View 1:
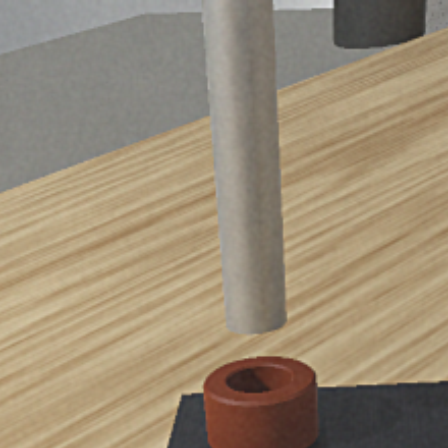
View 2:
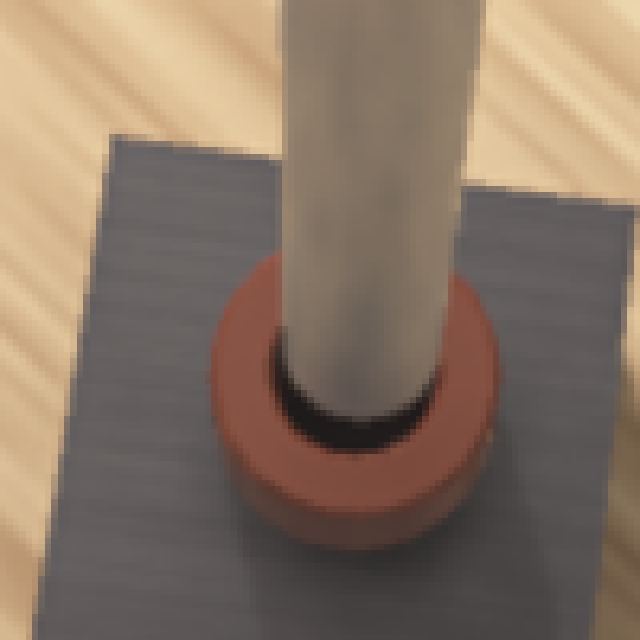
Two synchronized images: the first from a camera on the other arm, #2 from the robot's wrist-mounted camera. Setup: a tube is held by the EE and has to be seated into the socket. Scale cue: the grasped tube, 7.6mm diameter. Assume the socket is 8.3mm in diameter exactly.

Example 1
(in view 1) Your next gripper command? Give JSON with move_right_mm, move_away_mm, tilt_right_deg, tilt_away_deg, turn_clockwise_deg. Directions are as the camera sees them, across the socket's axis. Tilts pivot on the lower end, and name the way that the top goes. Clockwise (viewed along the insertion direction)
{"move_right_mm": -0.1, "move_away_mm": -0.2, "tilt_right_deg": 0, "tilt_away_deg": 0, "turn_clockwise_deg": 0}
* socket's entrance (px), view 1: (259, 378)
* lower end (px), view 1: (256, 322)
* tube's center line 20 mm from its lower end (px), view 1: (246, 157)
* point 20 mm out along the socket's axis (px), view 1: (248, 222)
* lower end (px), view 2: (361, 340)
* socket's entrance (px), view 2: (355, 371)
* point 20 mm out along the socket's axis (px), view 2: (359, 274)
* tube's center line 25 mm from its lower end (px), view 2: (369, 211)
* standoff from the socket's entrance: 7.4 mm
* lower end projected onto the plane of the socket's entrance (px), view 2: (360, 373)
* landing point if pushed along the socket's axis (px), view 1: (259, 377)
